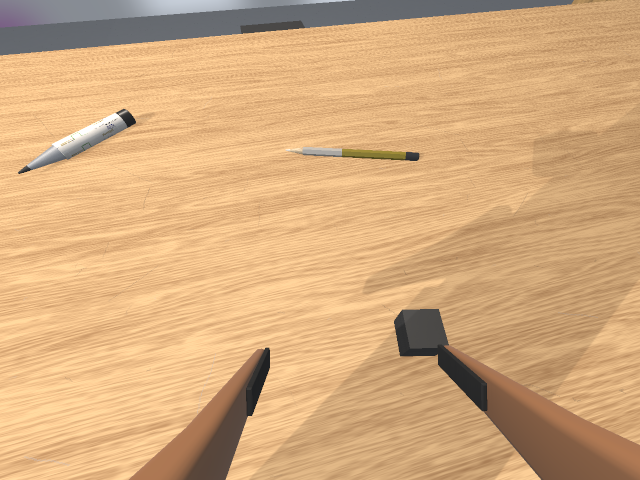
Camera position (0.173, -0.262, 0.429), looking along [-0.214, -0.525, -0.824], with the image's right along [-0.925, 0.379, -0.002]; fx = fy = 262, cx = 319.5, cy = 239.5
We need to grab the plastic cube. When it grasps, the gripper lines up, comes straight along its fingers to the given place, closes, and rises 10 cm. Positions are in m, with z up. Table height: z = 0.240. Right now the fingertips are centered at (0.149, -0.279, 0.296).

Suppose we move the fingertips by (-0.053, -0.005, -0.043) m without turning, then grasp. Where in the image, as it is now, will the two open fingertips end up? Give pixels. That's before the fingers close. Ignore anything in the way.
(356, 329) and (474, 327)

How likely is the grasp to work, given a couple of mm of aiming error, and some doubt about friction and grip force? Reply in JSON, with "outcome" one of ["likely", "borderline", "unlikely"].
{"outcome": "likely"}

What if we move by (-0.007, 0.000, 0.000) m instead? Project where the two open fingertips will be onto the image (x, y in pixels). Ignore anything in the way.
(283, 351) and (449, 348)

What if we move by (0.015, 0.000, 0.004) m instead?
(235, 369) and (412, 366)

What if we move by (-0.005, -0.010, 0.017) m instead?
(269, 322) and (448, 319)

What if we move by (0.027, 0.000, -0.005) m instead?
(215, 383) and (384, 380)

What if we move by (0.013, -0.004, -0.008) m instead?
(245, 362) and (405, 359)

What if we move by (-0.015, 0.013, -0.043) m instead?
(312, 382) and (445, 380)

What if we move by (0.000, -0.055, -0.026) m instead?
(253, 283) and (372, 281)

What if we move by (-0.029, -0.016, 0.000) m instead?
(315, 303) and (464, 301)
